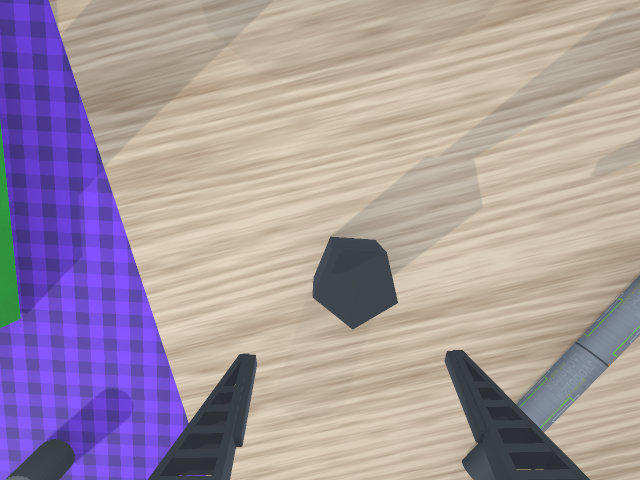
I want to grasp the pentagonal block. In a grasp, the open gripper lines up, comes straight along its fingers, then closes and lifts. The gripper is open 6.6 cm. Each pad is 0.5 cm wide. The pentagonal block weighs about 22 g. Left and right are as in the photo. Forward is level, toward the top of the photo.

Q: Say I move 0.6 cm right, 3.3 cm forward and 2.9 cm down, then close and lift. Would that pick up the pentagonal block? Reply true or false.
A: true
